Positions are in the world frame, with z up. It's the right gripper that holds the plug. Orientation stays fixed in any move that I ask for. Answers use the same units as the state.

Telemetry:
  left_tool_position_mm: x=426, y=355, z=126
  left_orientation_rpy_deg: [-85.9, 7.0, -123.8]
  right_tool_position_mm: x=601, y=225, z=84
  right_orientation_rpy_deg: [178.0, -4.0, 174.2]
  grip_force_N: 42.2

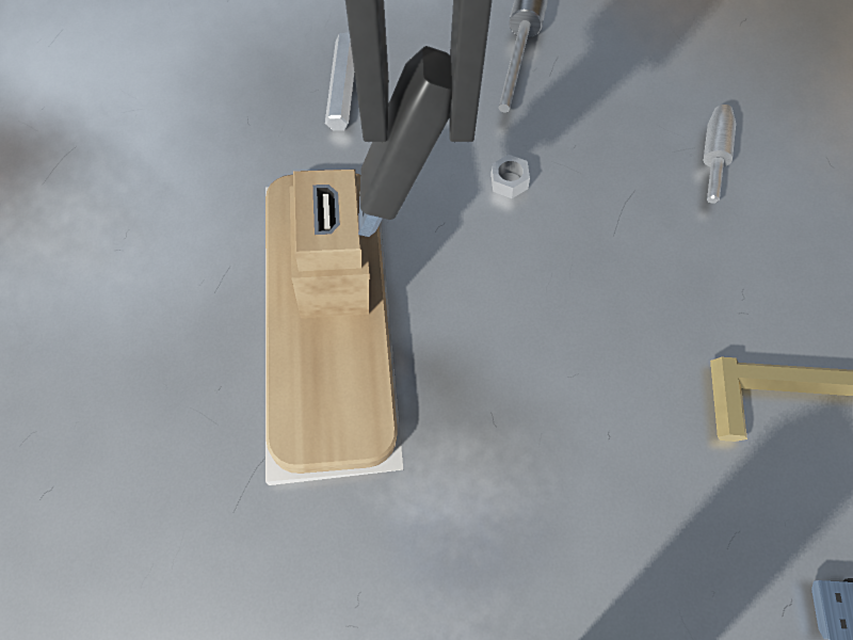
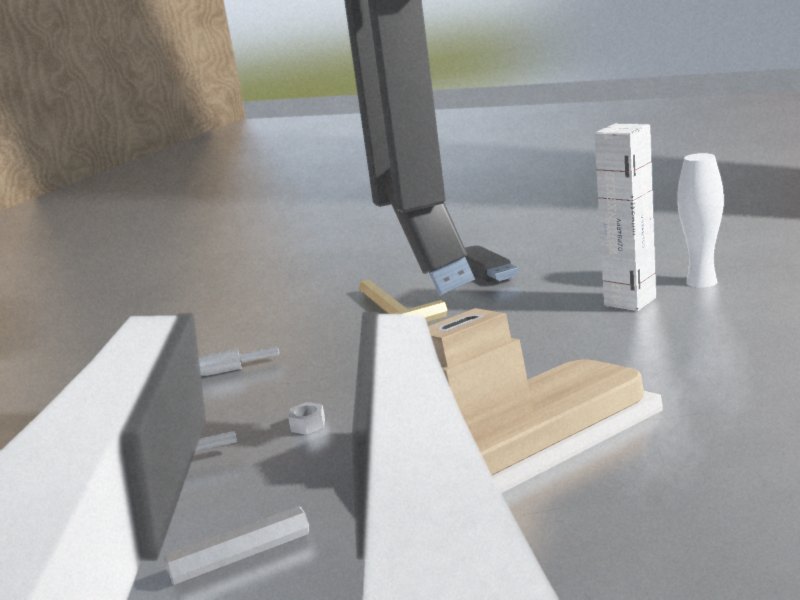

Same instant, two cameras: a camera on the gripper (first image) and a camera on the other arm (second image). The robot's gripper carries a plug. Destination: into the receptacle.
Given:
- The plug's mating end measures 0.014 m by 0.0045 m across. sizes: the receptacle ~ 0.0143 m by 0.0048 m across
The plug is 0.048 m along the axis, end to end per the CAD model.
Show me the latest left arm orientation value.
[-85.9, 7.0, -123.8]
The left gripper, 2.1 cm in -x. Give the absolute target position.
x=405, y=355, z=126
